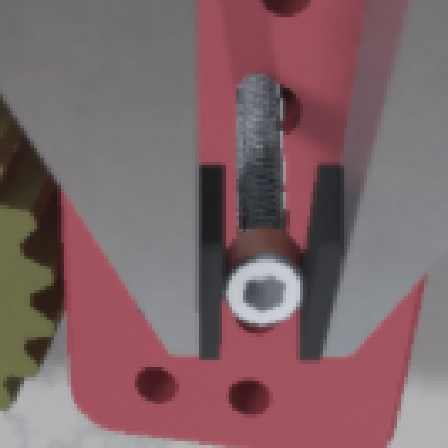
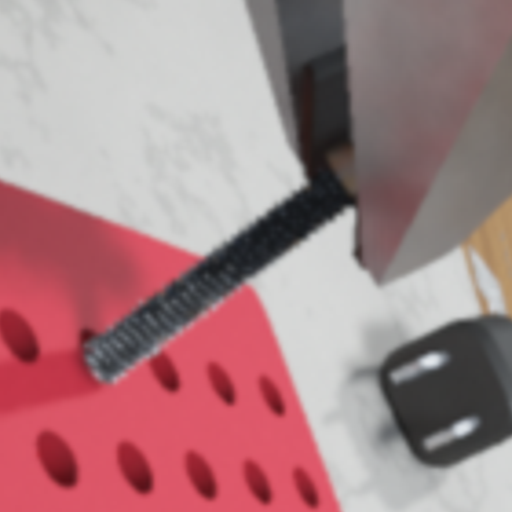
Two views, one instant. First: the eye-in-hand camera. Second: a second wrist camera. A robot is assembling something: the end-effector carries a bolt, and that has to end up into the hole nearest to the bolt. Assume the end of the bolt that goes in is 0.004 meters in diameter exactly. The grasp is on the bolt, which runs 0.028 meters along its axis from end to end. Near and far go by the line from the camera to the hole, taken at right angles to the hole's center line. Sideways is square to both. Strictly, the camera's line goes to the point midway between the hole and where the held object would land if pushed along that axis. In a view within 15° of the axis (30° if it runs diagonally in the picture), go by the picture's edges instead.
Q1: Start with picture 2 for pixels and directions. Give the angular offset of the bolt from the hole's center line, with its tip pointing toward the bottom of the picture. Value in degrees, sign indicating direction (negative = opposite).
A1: +6

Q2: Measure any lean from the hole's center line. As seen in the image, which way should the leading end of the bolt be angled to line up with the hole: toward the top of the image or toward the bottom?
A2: top

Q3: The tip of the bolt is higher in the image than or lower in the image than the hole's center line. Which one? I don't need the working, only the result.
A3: lower

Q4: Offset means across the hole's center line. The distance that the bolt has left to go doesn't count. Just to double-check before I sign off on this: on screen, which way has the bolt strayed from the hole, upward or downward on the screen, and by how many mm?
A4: Downward, 0.8 mm

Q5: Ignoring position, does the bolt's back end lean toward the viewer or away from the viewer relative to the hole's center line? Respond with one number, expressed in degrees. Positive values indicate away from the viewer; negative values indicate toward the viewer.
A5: +7

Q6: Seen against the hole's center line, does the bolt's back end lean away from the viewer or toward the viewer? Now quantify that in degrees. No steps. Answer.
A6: 7° away

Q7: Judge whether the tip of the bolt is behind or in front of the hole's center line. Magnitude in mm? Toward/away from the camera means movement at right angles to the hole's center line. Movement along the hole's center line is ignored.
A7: 2.0 mm in front

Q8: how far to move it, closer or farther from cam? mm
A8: farther, 2.0 mm

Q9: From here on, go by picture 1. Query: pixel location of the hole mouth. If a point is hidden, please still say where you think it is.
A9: [274, 111]

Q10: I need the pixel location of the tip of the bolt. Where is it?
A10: [257, 94]

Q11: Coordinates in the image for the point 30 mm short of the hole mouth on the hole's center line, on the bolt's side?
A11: [224, 294]

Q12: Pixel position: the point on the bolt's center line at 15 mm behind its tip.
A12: [260, 191]

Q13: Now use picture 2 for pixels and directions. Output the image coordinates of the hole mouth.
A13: [96, 353]

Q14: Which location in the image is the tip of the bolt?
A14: [96, 366]

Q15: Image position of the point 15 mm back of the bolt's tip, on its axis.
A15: [245, 255]

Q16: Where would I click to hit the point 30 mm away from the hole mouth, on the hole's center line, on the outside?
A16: [418, 172]

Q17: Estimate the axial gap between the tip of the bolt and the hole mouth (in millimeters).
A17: 0.4

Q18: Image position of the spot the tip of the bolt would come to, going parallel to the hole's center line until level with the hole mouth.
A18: [91, 368]

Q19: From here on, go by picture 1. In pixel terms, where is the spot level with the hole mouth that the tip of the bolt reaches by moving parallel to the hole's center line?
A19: [258, 92]

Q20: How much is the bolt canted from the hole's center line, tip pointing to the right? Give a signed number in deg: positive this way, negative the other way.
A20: -9

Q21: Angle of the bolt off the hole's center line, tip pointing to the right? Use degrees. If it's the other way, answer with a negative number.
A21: -9
